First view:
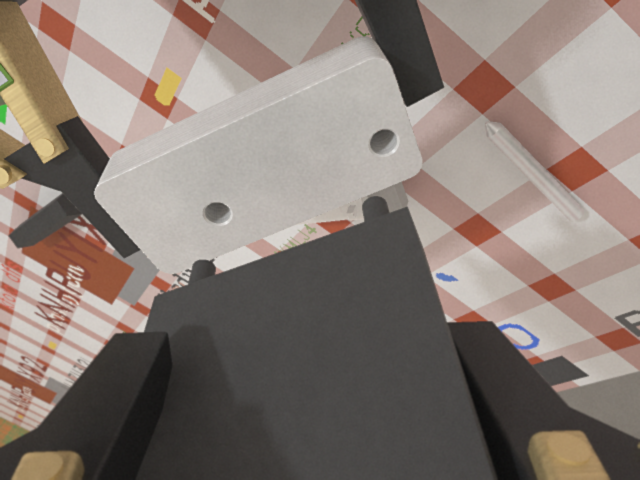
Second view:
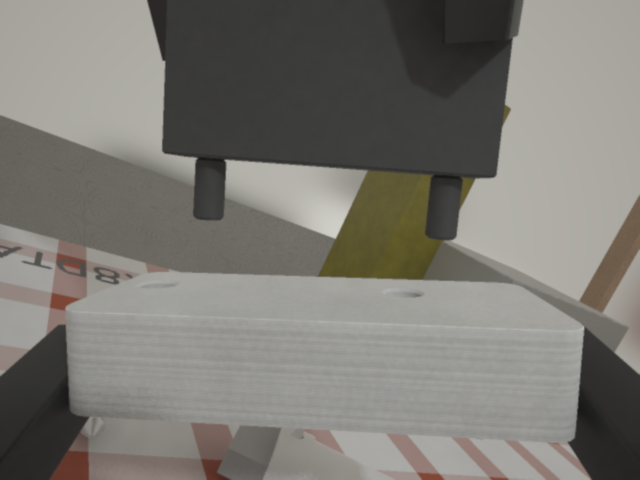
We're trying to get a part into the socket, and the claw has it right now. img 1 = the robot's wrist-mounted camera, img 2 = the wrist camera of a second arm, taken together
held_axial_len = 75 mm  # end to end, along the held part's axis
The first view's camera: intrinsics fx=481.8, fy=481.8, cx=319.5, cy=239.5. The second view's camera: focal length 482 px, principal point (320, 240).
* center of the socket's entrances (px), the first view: (298, 179)
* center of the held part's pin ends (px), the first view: (285, 237)
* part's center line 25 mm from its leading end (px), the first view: (284, 315)
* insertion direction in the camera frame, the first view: [-0.10, -0.62, 0.78]
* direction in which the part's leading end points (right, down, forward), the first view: [-0.04, -0.64, 0.77]
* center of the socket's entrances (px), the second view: (278, 288)
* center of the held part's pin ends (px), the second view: (322, 228)
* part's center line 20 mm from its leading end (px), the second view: (330, 123)
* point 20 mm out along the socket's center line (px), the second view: (279, 178)
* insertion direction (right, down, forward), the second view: [-0.02, 0.99, 0.11]
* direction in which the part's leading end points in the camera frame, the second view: [-0.08, 0.99, 0.12]
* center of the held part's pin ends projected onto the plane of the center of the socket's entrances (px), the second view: (321, 281)
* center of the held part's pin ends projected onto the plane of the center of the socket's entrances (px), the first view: (284, 212)
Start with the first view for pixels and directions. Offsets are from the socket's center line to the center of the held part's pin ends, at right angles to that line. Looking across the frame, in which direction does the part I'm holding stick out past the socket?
To the left.
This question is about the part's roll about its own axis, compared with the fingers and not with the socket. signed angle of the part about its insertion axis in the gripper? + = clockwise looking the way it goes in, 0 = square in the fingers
-23°
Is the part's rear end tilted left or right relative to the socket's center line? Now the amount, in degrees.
3° left
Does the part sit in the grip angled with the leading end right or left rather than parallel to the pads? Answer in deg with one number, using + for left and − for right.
0
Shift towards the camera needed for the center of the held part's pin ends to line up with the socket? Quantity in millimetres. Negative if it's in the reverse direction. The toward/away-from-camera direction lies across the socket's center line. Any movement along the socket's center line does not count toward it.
9
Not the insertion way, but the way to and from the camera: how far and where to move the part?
9 mm closer to the camera
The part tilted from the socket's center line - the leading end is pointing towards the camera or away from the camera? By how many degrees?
1° towards
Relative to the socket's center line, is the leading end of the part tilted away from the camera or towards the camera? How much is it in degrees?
1° towards
